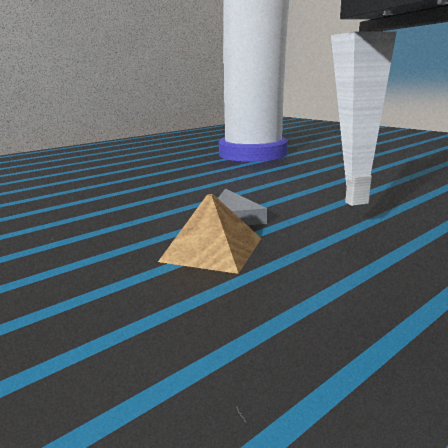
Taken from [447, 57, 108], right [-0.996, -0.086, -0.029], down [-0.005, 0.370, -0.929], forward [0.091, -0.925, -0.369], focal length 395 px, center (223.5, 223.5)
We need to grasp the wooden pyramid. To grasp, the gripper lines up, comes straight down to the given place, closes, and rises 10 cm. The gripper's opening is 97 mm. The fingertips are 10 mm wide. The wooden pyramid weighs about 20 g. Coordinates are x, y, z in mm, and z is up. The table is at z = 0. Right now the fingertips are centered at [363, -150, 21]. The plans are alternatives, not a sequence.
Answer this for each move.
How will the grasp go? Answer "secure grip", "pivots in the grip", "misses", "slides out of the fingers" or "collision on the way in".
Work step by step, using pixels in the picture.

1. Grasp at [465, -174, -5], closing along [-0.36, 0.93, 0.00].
Open fingertips: [212, 227] and [257, 291]
Their height above the table: -5 mm
Way in: a finger hits the triangular plastic block at [219, 205].
Answer: collision on the way in

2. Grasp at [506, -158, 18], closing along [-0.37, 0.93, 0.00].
Open fingertips: [151, 206] and [175, 266]
Their height above the table: 18 mm
Way in: clear.
Between the pads: nothing. They close 7 mm to the side of it.
Answer: misses
